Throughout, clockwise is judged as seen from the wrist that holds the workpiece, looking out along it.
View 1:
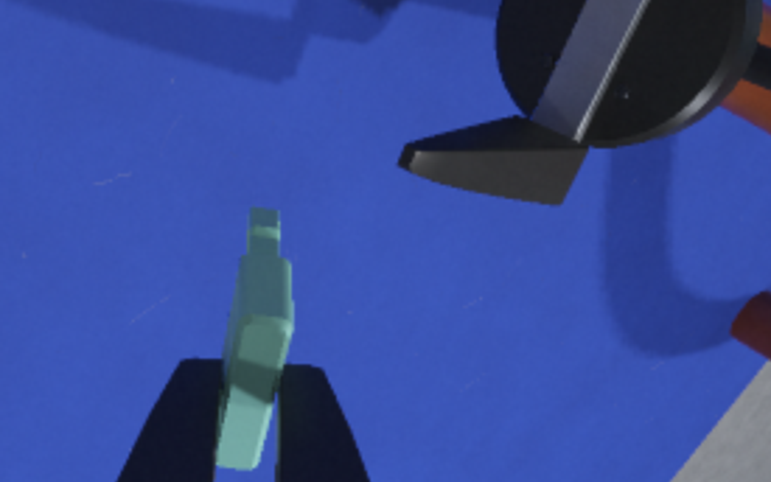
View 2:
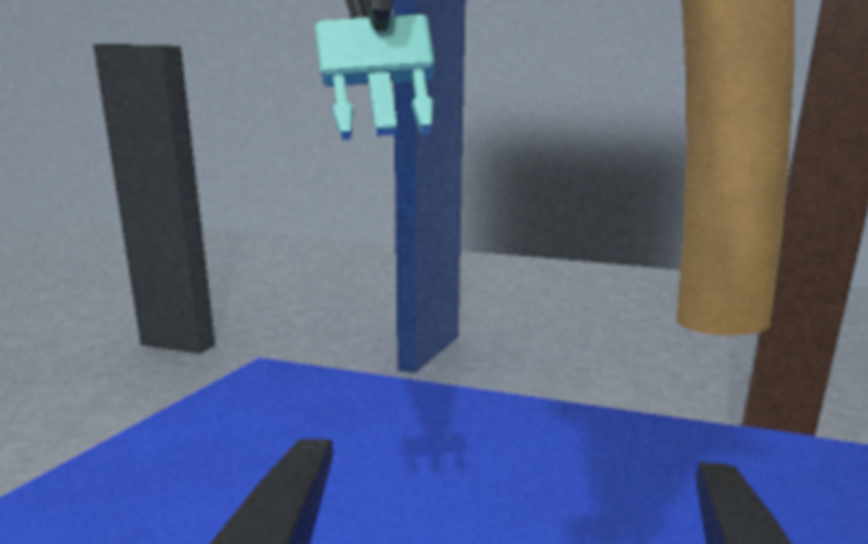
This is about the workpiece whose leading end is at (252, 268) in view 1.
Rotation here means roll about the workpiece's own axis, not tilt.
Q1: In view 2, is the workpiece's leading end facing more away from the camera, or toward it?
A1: Toward

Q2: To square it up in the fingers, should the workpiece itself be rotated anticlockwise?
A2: Yes

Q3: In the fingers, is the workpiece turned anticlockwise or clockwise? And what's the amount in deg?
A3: Clockwise, 6.8°
